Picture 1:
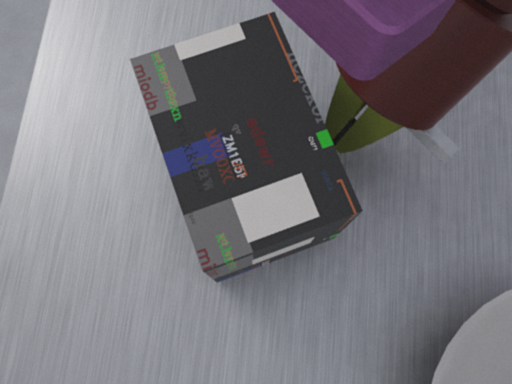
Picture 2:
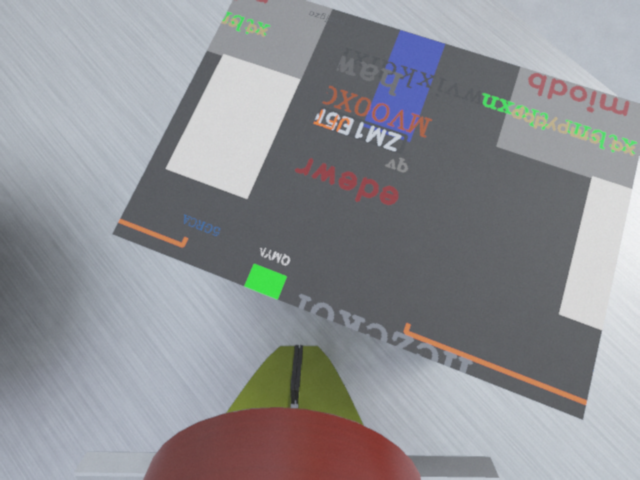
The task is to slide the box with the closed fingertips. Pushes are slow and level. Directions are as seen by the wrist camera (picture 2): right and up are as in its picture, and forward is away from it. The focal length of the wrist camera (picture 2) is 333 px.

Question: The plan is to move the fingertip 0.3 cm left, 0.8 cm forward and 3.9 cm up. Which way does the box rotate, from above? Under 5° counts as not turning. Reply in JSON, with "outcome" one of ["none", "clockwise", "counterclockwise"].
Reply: {"outcome": "clockwise"}

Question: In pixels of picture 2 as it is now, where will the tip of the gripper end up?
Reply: [294, 250]

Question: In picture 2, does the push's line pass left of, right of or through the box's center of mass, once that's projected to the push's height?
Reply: Left of it

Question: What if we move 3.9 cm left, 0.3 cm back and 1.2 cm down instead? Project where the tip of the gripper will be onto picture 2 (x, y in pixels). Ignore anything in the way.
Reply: [196, 387]

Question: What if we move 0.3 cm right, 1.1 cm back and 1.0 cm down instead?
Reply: [305, 389]

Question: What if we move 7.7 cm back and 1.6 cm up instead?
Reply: [268, 413]
